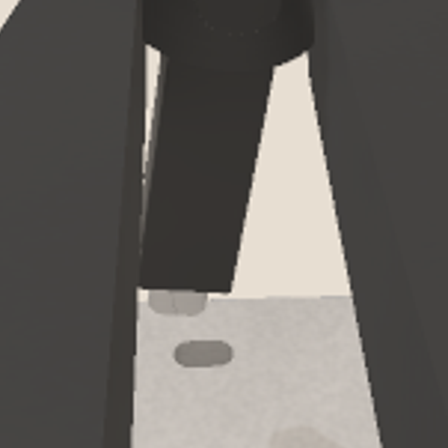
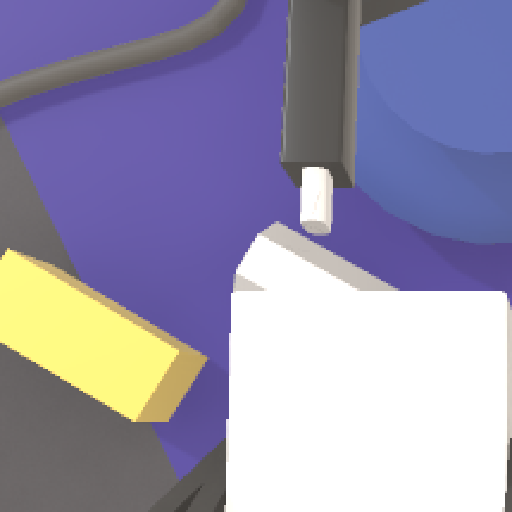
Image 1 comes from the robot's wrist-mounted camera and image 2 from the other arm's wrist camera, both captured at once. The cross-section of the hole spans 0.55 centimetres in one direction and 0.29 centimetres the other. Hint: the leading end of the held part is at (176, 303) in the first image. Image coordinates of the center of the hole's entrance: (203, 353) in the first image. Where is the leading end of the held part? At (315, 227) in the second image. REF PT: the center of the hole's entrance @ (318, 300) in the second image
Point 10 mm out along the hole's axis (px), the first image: (201, 284)
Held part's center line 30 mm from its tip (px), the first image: (216, 62)
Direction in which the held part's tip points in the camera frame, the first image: [-0.11, 0.76, 0.64]
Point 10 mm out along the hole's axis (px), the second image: (320, 206)
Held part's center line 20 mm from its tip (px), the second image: (323, 49)
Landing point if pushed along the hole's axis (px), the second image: (314, 298)
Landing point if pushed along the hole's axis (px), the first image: (178, 354)

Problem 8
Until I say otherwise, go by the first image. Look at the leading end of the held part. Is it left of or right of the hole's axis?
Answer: Left

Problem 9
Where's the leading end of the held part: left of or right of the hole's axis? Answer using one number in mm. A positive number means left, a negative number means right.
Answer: 2.3

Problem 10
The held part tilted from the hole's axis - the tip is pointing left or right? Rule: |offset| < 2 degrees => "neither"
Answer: Left

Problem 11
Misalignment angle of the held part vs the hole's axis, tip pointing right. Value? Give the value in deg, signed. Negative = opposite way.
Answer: -7.4
